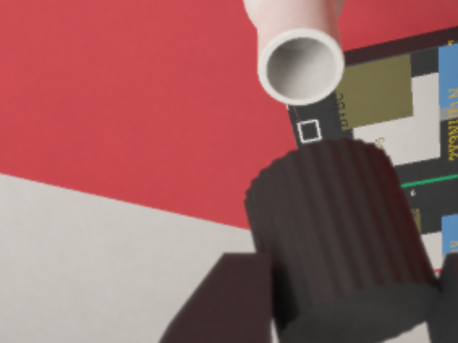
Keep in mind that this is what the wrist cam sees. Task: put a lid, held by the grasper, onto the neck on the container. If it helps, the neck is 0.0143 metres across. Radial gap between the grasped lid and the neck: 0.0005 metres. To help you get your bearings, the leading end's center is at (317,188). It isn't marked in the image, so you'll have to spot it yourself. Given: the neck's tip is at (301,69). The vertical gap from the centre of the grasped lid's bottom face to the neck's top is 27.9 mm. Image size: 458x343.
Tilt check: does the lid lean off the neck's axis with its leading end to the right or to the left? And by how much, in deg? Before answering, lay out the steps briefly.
Leading end at (317,188)
20 mm back along its center line: (358,318)
If it were straight, that would be at (329,304)
The difference has a component of 29.3 px to the right
At about 8.27 px/mm, that's 29.3 / 8.27 = 3.5 mm
Its back end leans asin(3.5 / 20) = 10° that way, so its leading end points to the left
Final answer: 10 degrees left

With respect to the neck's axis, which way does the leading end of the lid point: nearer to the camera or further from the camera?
nearer

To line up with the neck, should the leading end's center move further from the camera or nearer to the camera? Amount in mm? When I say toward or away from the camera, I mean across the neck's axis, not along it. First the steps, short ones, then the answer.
Leading end at (317,188), neck at (301,69)
Gap along the axis ≈ 27.9 mm
Pushed straight on, it lands at (306,73)
Its miss has a component of 3.8 px further from the camera
Scale that way ≈ 5.28 px/mm
Offset = 3.8 / 5.28 = 0.7 mm
Final answer: 0.7 mm nearer
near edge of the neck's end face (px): (297,29)
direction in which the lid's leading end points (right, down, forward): [-0.21, -0.88, 0.44]
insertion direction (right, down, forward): [0.00, -0.78, 0.62]
